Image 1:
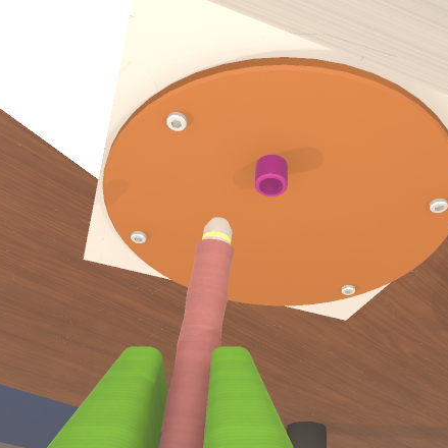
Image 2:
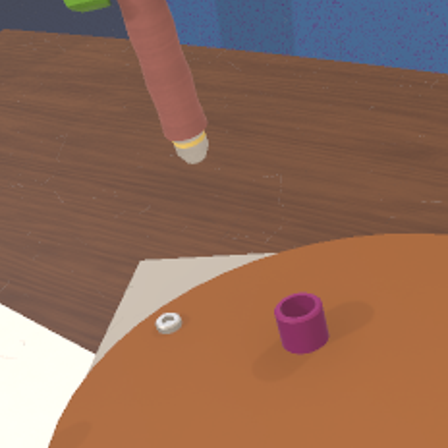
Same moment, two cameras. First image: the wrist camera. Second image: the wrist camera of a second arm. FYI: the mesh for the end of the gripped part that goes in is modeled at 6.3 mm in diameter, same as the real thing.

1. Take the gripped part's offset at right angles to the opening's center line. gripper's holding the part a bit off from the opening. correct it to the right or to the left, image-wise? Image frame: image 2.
to the right
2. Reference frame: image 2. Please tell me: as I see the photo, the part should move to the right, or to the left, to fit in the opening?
To the right
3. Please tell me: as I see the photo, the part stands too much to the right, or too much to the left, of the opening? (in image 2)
Too much to the left
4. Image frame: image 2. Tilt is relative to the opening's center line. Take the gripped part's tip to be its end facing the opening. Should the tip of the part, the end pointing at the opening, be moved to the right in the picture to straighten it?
No
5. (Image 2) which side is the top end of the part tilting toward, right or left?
left
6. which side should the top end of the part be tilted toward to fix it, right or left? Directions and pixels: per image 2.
right
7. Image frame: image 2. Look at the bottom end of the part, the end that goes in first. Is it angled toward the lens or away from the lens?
away
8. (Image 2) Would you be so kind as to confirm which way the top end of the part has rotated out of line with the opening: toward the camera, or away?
Toward
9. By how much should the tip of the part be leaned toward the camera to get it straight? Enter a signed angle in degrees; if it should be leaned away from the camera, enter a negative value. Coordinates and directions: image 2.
6°
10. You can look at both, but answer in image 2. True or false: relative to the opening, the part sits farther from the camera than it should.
True
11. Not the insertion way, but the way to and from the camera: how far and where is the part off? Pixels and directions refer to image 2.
16.9 mm too far from the camera
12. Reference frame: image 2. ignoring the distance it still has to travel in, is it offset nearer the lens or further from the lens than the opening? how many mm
further from the lens, 16.9 mm
